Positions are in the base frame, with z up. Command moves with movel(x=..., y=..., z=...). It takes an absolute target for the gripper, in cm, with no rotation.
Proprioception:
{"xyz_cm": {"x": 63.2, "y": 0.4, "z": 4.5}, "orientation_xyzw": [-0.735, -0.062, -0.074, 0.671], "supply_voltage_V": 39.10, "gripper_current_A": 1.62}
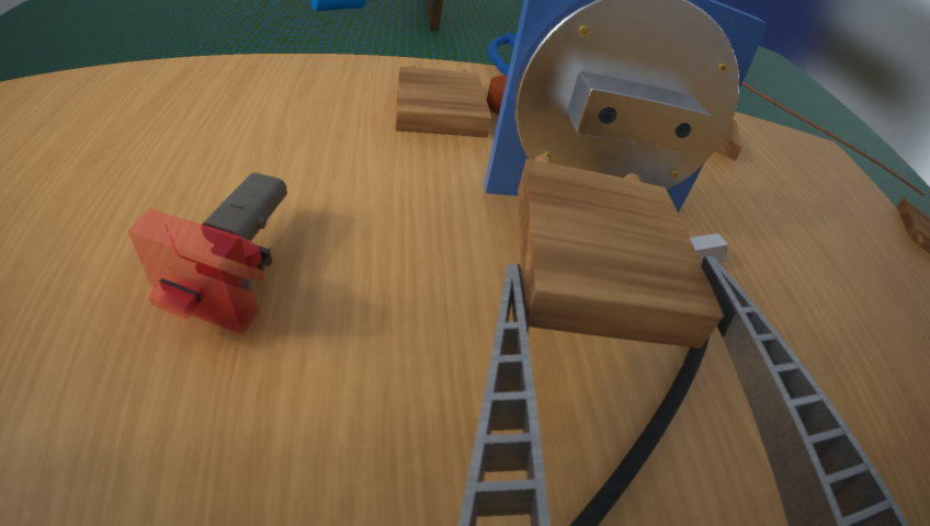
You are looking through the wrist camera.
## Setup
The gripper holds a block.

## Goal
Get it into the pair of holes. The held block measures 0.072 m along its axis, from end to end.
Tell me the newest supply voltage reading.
39.10 V
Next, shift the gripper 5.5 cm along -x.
movel(x=57.7, y=0.4, z=4.5)
